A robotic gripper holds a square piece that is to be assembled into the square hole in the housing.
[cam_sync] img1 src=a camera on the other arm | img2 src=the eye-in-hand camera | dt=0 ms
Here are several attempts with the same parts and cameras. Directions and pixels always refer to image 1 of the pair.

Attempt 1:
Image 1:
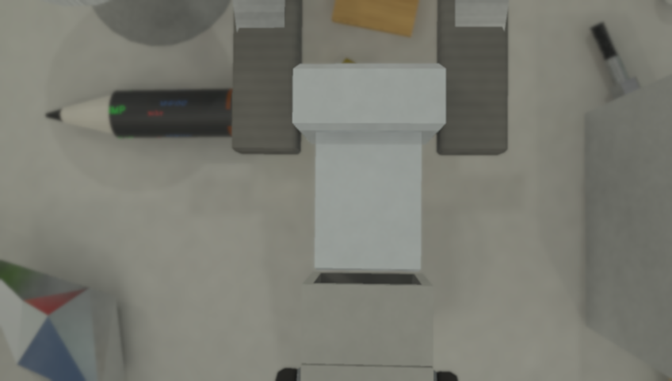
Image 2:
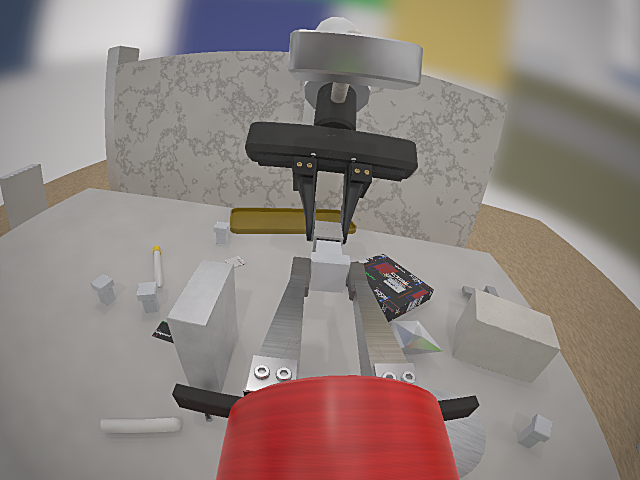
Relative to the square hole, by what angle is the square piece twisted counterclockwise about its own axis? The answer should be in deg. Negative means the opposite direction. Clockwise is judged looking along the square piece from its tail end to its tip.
0

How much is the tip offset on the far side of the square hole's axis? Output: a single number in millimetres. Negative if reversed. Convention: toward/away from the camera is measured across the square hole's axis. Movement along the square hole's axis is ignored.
0

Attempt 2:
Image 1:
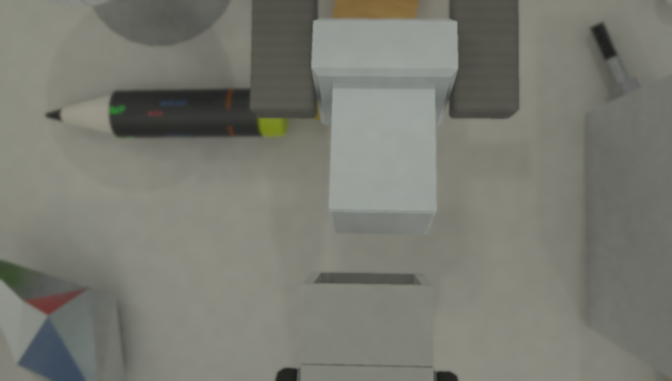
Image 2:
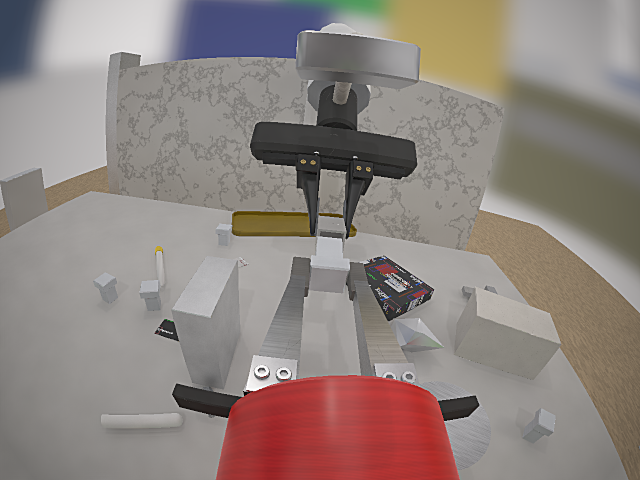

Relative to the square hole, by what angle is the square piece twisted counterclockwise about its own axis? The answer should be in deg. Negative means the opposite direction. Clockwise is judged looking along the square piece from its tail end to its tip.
0

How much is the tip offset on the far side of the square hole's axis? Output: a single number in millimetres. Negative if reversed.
-2

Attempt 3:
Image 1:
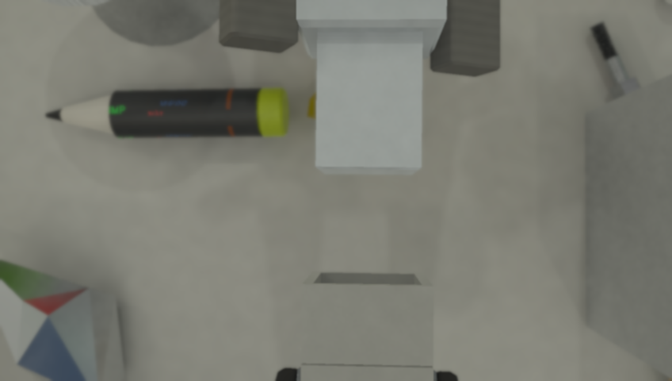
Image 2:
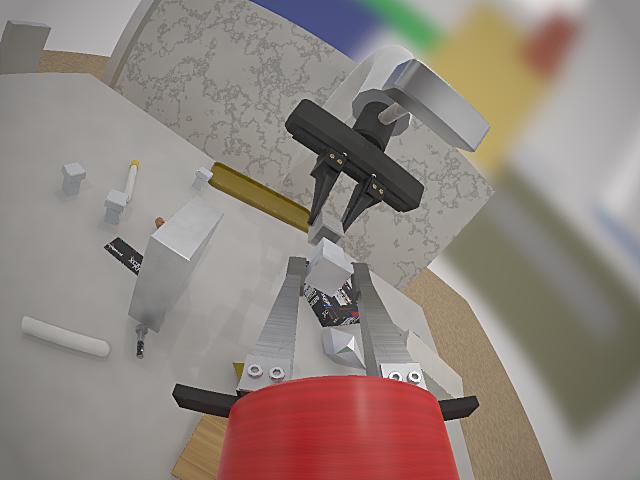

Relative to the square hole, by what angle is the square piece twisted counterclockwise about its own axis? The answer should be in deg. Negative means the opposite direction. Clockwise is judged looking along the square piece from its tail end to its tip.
0

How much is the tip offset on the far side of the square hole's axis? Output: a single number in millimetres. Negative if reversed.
0

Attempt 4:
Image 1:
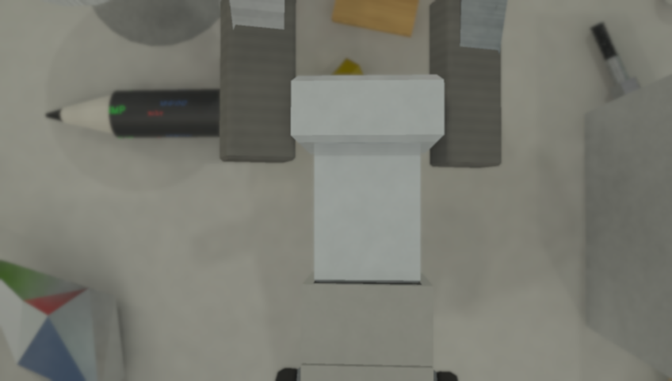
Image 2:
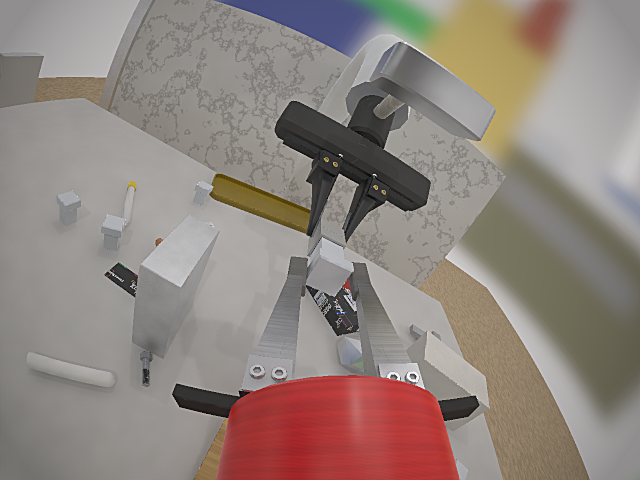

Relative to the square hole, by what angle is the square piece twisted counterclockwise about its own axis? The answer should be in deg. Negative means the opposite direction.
0

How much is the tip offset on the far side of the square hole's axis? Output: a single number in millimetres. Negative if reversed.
0

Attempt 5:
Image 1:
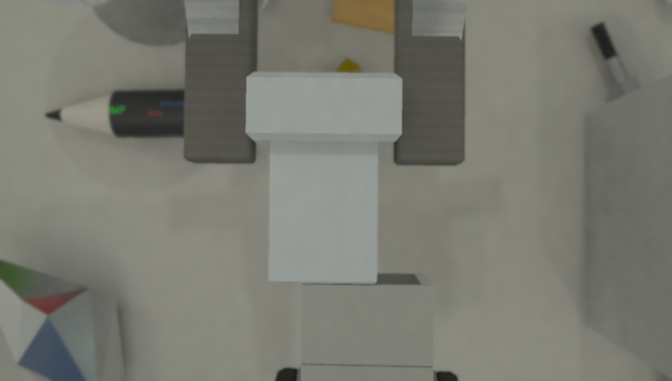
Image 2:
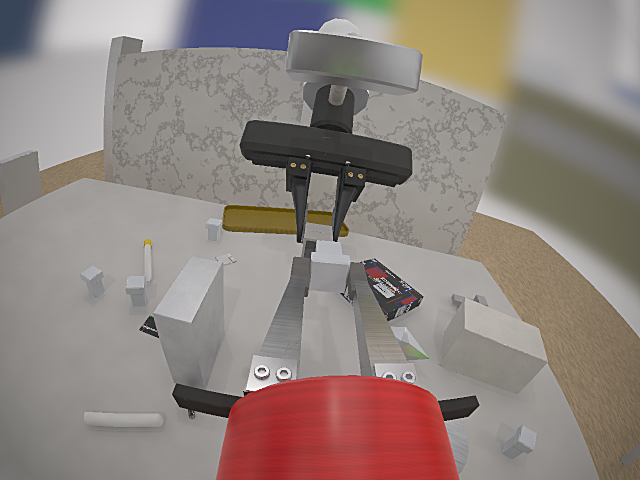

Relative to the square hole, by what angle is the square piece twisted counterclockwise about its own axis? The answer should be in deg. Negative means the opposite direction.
+3

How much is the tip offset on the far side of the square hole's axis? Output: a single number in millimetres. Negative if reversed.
-2

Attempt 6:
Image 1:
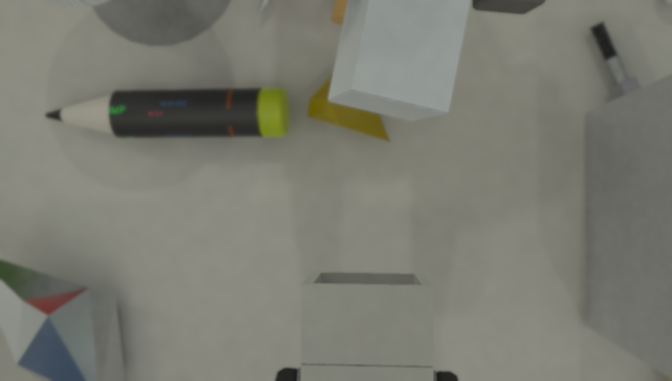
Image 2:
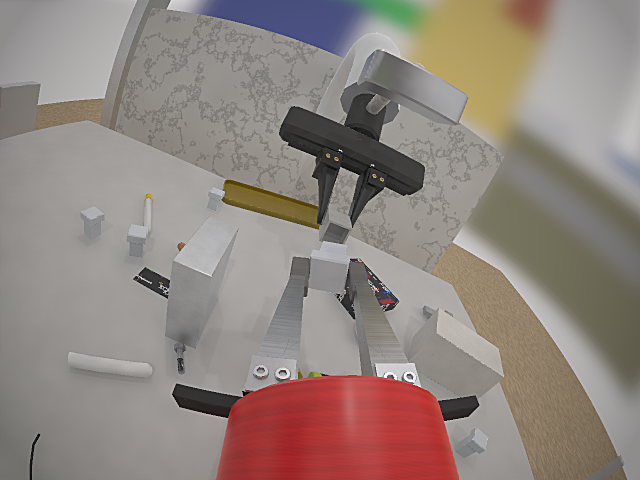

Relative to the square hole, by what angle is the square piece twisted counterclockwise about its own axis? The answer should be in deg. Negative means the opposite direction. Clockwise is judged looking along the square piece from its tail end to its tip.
+17

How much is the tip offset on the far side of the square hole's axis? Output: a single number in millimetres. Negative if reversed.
+1
